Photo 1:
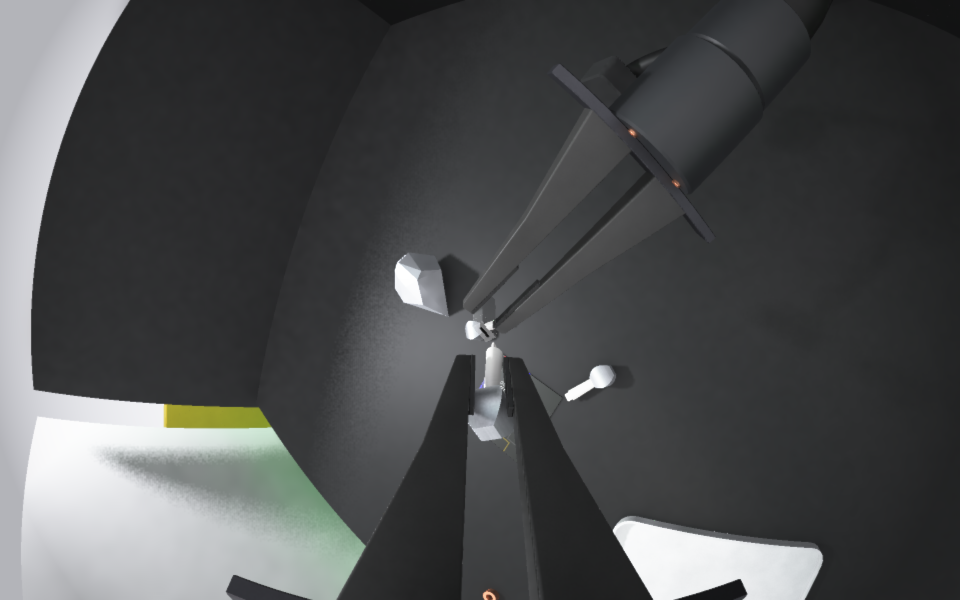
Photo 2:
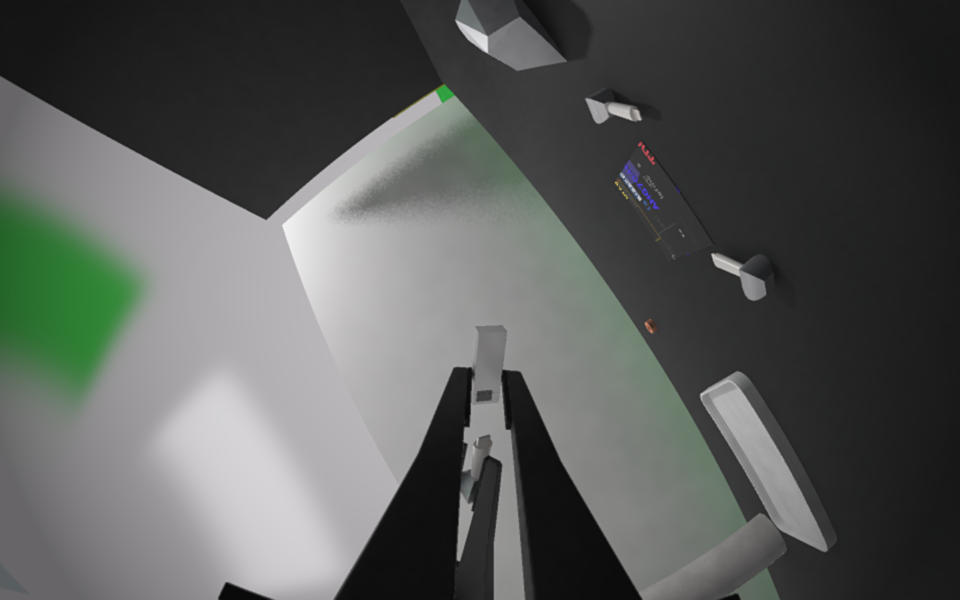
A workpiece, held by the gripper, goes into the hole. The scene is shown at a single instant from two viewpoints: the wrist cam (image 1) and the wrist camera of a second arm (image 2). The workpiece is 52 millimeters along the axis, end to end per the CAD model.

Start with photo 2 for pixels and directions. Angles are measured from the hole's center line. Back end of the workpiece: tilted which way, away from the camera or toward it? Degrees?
Away from the camera, 5°
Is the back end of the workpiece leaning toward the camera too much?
No
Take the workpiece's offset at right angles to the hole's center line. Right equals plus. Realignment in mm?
-2 mm
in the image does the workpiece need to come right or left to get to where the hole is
left
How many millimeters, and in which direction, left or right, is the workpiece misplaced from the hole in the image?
2 mm, right
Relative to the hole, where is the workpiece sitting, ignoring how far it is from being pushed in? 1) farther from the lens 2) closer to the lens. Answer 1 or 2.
2
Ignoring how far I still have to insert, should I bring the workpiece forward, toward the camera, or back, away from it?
I should bring it back.
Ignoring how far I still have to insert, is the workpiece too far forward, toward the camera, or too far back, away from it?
It's too far forward.
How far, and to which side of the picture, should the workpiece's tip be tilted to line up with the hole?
2° to the left
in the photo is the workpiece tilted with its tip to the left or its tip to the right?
right
